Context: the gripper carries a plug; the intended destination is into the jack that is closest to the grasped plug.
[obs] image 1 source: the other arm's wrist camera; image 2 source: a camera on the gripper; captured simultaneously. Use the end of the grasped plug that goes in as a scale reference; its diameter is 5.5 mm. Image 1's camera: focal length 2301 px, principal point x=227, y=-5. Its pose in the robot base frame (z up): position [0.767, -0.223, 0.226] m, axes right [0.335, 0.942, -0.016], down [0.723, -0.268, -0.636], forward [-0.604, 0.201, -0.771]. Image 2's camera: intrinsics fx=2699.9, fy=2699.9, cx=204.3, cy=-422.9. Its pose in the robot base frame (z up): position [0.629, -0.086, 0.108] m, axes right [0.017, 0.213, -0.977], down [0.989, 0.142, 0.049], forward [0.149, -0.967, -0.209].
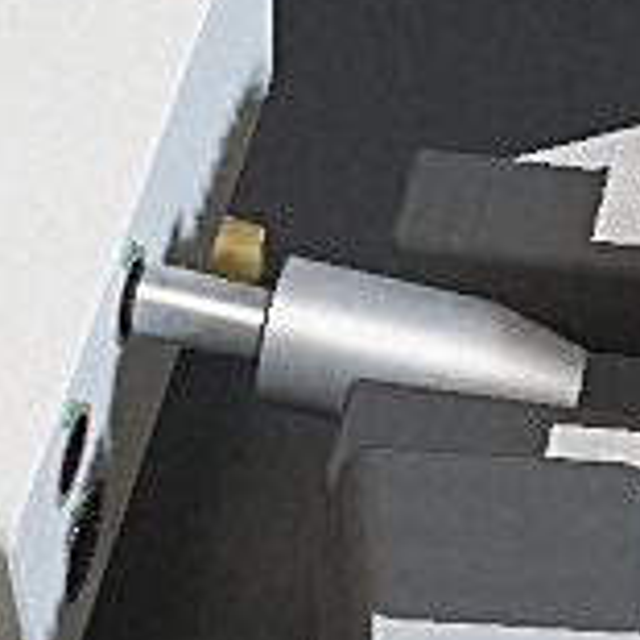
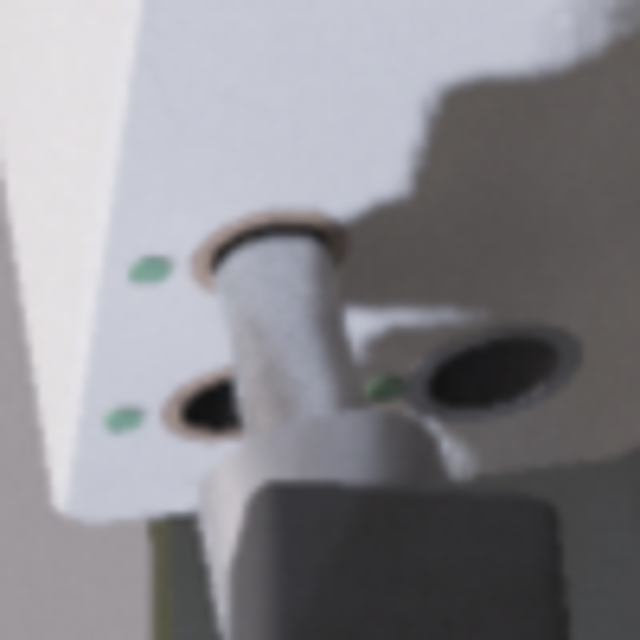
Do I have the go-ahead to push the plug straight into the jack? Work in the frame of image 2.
Yes. It's lined up and straight, so push it straight in.
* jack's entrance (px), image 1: x=130, y=296
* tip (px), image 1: x=132, y=296
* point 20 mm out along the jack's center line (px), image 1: x=394, y=358
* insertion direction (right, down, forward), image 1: [-0.96, -0.20, 0.19]
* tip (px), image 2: x=269, y=256
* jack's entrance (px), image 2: x=269, y=254
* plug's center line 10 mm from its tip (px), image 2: x=315, y=455
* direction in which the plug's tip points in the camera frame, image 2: [-0.18, -0.69, 0.70]
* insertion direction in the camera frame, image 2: [-0.18, -0.69, 0.70]
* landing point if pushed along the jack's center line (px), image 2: x=268, y=254
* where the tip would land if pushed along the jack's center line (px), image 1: x=130, y=295
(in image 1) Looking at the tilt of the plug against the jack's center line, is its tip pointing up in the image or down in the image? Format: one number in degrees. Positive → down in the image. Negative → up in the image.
0
